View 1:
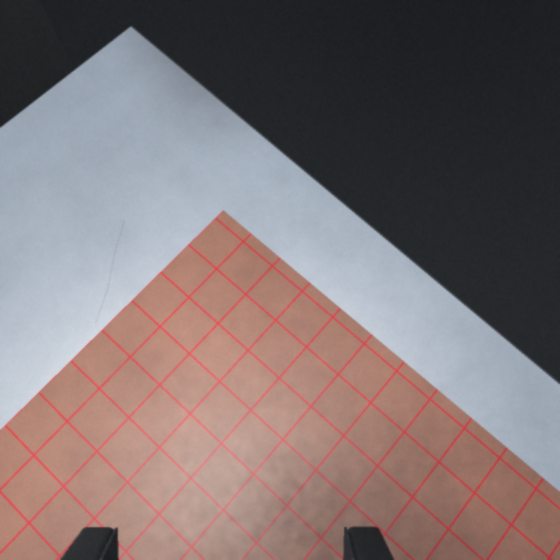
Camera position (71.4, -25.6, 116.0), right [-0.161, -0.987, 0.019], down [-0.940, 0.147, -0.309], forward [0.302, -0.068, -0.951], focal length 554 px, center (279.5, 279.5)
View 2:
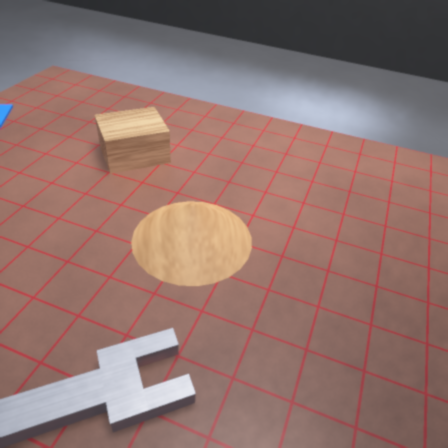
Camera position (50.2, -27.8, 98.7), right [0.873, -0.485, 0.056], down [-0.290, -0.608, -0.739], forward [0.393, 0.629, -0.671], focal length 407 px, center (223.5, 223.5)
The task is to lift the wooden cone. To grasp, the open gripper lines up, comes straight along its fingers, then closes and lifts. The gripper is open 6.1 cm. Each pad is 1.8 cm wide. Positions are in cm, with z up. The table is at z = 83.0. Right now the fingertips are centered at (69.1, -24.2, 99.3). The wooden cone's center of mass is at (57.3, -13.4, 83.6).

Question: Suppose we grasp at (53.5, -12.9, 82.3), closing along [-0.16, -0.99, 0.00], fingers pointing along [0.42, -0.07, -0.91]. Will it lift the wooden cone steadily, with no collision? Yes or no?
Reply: No
